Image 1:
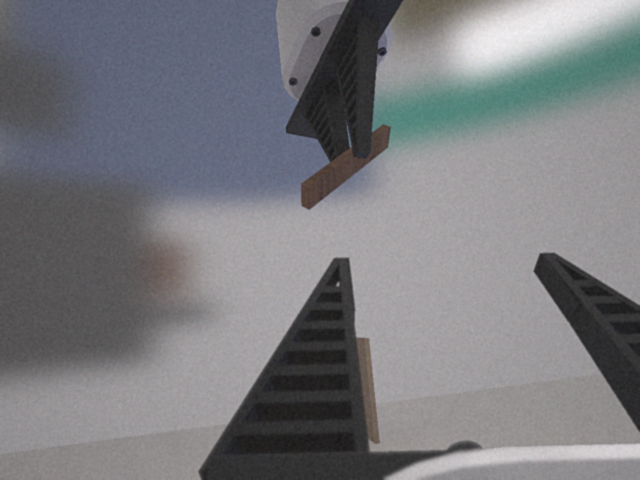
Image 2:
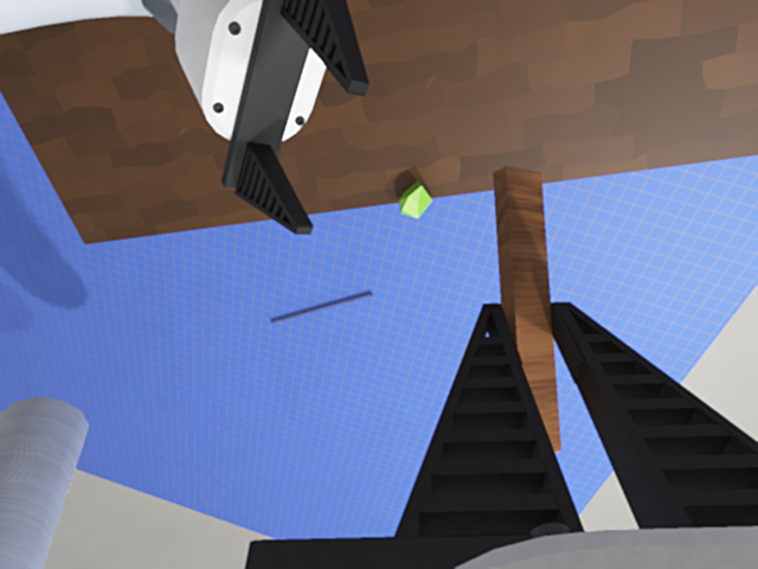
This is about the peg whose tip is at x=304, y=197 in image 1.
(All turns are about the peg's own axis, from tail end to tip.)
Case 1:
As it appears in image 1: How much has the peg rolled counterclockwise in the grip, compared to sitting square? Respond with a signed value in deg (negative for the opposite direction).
29
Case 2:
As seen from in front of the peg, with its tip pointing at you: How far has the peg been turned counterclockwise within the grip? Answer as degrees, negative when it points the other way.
29
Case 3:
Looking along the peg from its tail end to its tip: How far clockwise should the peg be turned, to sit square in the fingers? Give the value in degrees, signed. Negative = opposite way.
-29
